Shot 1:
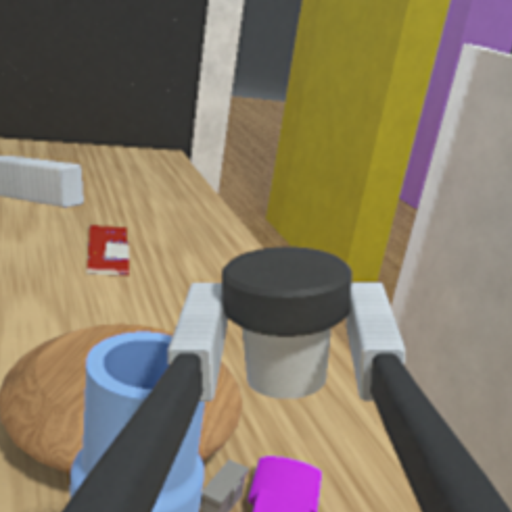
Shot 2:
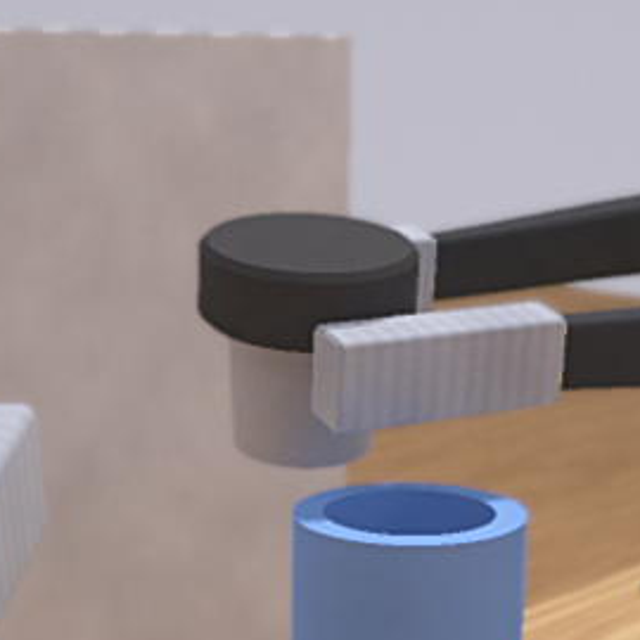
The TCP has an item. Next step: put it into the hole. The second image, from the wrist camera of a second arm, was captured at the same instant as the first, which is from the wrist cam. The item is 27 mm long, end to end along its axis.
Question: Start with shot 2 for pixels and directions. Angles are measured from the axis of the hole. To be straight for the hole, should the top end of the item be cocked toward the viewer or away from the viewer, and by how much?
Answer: Away from the viewer, 10°

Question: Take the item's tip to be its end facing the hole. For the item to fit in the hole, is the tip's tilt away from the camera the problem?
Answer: Yes

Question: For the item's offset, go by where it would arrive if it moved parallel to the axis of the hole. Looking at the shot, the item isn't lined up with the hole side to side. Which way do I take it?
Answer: Right

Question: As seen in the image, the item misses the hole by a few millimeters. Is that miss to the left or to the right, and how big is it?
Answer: To the left, 13.2 mm

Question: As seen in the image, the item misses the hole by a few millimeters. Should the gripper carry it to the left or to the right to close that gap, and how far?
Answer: To the right, 13.2 mm

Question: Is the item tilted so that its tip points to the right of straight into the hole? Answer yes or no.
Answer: no

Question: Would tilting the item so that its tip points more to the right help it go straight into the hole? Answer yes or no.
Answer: yes

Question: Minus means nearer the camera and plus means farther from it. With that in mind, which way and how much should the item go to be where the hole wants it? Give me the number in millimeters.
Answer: -27.9 mm
